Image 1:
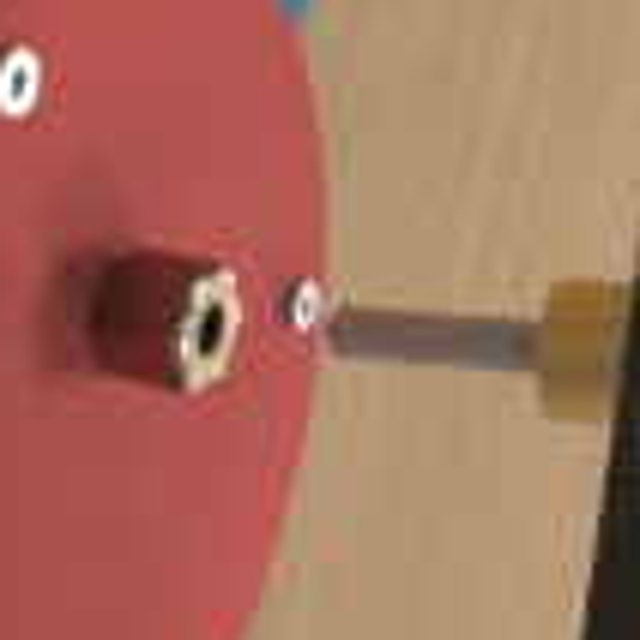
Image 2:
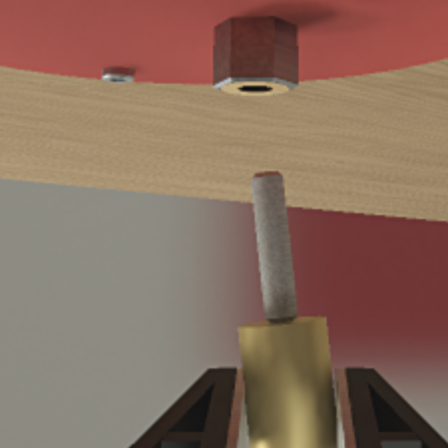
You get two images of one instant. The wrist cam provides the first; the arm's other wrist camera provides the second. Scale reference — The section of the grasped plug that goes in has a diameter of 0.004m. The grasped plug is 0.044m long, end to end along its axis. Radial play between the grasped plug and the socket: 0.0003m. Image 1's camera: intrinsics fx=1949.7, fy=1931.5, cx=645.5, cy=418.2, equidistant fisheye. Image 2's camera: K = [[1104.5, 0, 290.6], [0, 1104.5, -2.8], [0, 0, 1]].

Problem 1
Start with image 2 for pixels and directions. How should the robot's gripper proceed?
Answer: Swing the grasped plug's rear end 6 deg to the left and 4 deg toward the viewer, pivoting on its leading end. Move the grasped plug 1.5 mm to the left and 1.3 mm toward the viewer. Then push it straight in.
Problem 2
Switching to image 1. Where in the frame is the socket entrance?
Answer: (210, 329)
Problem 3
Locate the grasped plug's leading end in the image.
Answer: (334, 331)
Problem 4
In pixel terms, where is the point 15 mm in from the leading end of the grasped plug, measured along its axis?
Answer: (520, 346)
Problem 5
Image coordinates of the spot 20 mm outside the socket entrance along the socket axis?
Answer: (446, 383)
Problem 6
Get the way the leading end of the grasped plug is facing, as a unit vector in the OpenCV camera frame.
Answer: [-0.96, -0.09, 0.25]
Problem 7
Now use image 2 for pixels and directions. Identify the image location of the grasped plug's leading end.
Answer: (266, 172)
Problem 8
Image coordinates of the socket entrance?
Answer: (255, 88)
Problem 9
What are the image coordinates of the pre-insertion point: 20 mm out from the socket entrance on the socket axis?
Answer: (253, 251)
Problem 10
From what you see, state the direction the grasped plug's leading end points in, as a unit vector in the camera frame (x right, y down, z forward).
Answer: [-0.11, -0.97, 0.21]
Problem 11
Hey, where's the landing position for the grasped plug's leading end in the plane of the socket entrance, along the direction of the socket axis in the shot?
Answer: (266, 90)
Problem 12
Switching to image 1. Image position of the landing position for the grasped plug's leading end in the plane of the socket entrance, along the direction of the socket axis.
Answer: (215, 304)
